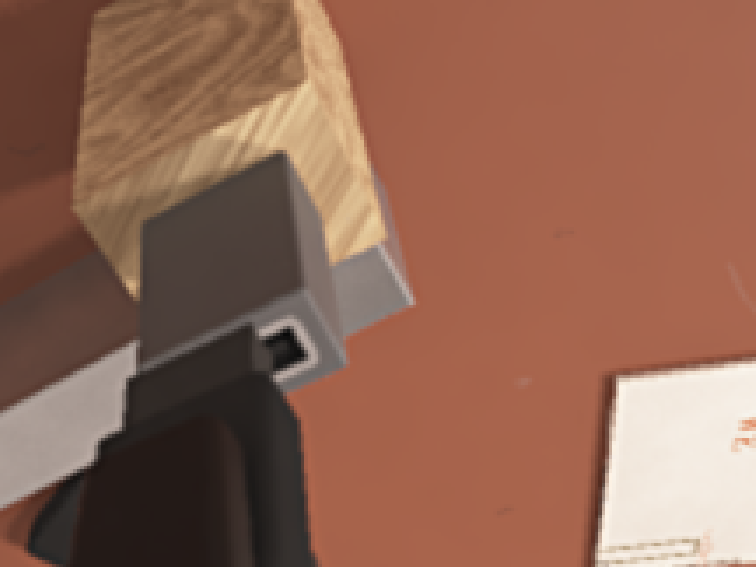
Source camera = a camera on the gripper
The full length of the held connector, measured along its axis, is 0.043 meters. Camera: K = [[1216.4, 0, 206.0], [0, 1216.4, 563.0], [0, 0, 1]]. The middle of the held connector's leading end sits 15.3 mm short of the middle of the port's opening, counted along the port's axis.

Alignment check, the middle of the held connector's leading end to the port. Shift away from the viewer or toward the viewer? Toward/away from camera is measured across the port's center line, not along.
away
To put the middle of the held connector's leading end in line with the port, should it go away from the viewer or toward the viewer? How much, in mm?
away, 12 mm
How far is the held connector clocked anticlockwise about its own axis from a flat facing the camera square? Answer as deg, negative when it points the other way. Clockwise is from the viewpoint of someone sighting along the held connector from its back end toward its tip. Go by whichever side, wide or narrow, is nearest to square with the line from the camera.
29
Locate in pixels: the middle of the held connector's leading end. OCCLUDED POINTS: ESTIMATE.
[198, 365]
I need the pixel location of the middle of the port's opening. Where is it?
[242, 368]
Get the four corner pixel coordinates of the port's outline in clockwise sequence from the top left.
[175, 378], [290, 324], [310, 358], [196, 409]
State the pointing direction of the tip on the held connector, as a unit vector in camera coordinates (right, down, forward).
[0.00, -0.71, 0.70]
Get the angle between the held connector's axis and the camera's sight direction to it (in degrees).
36°
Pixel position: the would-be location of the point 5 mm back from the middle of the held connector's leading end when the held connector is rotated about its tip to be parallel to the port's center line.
[199, 393]
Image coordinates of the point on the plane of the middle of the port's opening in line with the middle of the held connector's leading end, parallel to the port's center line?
[196, 289]
